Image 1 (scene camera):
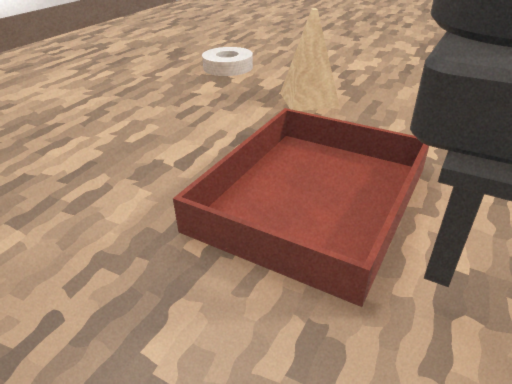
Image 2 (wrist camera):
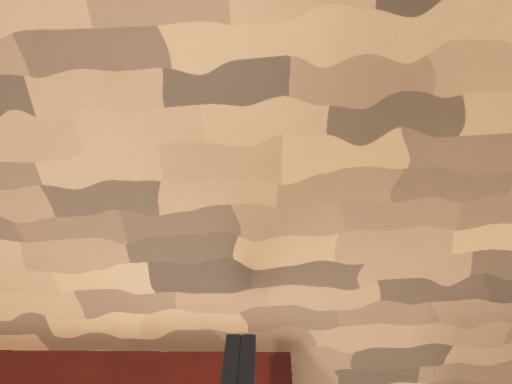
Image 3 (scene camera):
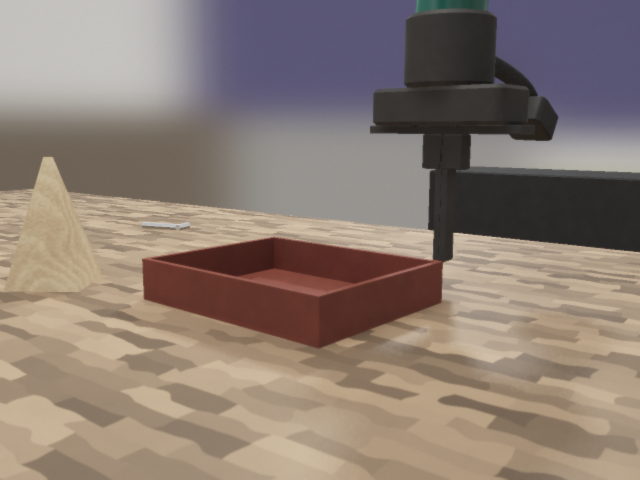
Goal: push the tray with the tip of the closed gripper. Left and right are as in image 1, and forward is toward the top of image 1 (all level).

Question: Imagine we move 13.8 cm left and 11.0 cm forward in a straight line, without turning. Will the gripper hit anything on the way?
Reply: Yes.
